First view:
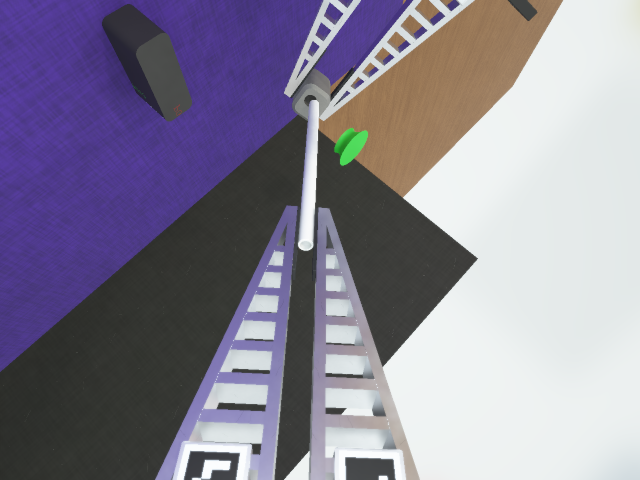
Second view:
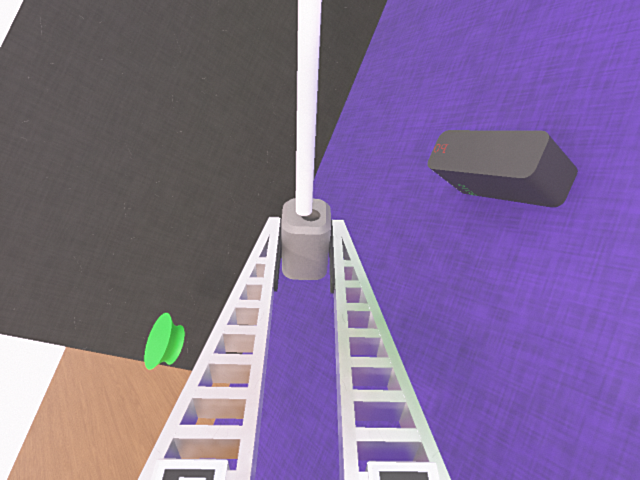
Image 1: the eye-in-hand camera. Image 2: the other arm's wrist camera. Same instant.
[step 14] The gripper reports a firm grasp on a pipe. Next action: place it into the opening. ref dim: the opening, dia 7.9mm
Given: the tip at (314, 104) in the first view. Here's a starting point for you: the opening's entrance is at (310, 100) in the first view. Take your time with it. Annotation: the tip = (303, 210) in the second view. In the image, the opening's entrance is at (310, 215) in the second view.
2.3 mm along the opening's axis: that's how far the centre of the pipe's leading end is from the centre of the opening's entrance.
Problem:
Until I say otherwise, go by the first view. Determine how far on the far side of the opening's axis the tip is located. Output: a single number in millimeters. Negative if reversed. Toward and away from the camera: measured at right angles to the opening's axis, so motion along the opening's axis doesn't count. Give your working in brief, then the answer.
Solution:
The first view: tip at (314, 104), opening at (310, 100)
The second view: tip at (303, 210), opening at (310, 215)
Let g be the gap along the axis, d the offset away from the first view's camera, and s the offset to the right in the first view
s ≈ 2.5 mm
In the first view it looks 2.0 mm out along the axis: 0.4 g + 0.91 d - 0.01 s = 2.0
In the second view it looks 1.6 mm out along the axis: 0.78 g + 0.53 d - 0.34 s = 1.6
Solving: g = 2.3 mm, d = 1.2 mm
Answer: 1.2
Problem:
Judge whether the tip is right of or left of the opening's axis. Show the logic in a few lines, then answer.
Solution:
Tip at (314, 104), opening at (310, 100)
Gap along the axis ≈ 2.3 mm
Pushed straight in, it lands at (314, 103)
Its miss has a component of 4.0 px right
Scale that way ≈ 1.59 px/mm
Offset = 4.0 / 1.59 = 2.5 mm
Answer: right
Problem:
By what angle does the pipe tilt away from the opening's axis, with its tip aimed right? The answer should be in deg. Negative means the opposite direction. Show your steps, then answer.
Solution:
Tip at (314, 104)
50 mm back along its center line: (311, 144)
If it were straight, that would be at (311, 144)
The difference has a component of 0.0 px left
At about 1.85 px/mm, that's 0.0 / 1.85 = 0.0 mm
Its rear end leans asin(0.0 / 50) = 0° that way
Answer: 0
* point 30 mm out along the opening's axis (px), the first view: (308, 123)
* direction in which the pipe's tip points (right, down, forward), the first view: [0.01, -0.68, 0.73]
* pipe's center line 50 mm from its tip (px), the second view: (307, 85)
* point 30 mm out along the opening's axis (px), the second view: (313, 148)
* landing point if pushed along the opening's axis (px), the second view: (303, 215)
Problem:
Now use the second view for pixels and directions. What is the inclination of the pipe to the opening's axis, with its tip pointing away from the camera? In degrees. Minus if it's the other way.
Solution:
0
